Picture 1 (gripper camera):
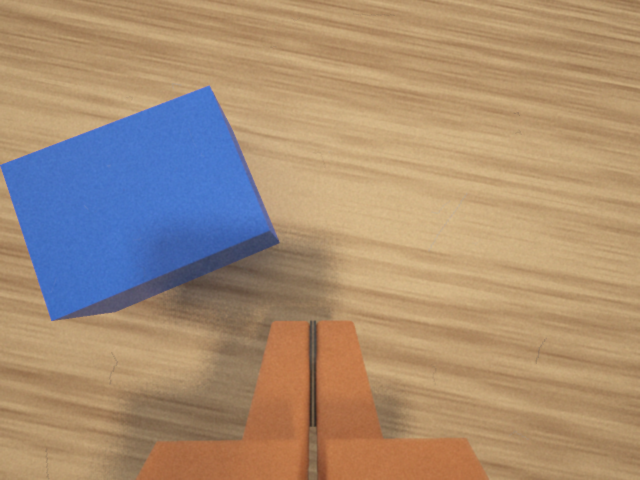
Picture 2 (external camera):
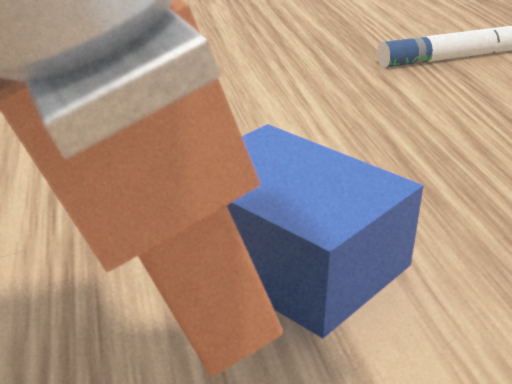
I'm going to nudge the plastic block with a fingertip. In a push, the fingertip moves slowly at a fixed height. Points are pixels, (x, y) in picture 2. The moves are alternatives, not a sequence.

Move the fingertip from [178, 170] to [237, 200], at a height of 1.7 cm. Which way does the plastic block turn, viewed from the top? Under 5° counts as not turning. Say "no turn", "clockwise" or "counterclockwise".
no turn

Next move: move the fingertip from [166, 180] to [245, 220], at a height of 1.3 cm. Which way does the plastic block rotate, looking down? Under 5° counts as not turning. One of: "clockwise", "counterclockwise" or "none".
counterclockwise

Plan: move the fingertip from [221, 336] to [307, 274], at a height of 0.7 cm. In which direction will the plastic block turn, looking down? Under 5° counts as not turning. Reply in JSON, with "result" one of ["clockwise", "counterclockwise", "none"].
{"result": "counterclockwise"}

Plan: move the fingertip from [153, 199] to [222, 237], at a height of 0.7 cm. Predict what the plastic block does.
It slides, and turns counterclockwise by about 15° (seen from above).

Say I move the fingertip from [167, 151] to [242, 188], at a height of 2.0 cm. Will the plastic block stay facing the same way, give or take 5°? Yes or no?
Yes
